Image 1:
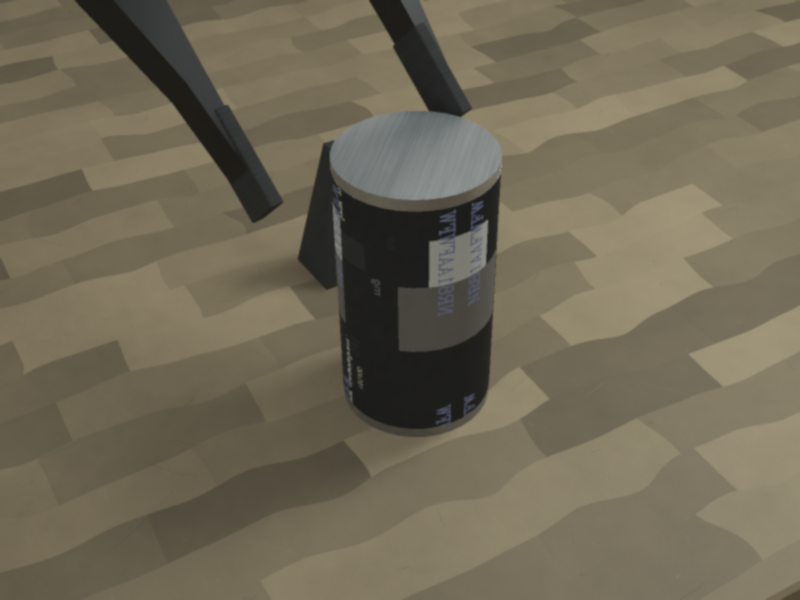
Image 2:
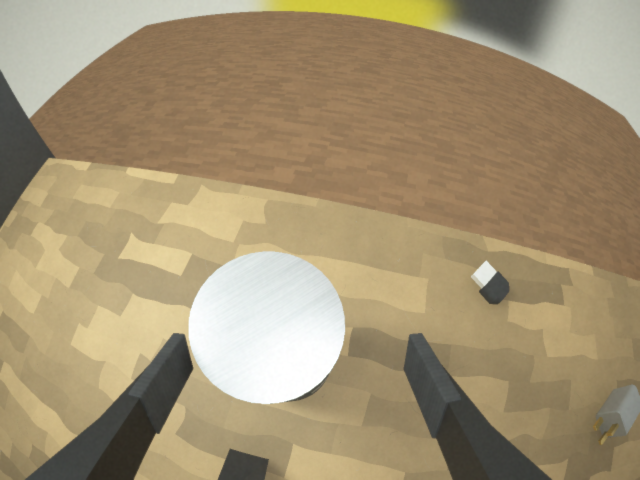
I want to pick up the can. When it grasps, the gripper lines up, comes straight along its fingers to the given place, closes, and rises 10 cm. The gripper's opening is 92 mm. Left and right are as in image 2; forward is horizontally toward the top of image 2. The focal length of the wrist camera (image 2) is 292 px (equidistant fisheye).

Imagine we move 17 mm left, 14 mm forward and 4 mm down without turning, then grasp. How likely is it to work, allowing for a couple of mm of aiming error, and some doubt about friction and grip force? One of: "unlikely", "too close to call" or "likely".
likely
